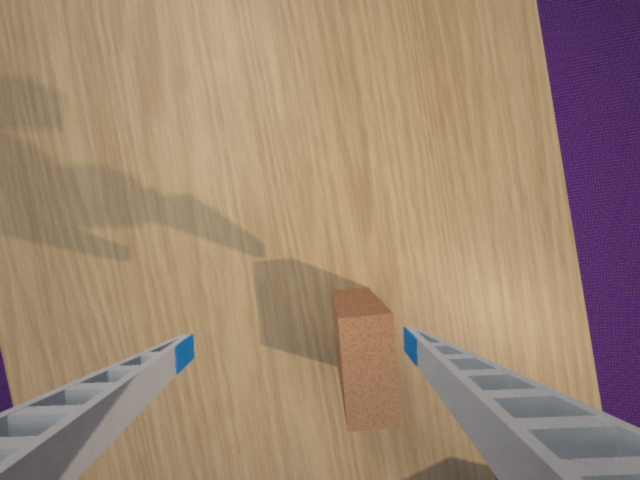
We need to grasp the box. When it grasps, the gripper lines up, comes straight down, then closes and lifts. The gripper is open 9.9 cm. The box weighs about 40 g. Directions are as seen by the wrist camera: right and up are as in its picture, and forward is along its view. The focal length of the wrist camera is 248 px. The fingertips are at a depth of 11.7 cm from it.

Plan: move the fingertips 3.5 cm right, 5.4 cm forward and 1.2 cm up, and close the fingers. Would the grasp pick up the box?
No

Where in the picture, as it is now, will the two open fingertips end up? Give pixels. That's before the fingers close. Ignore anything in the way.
[285, 295] and [428, 291]
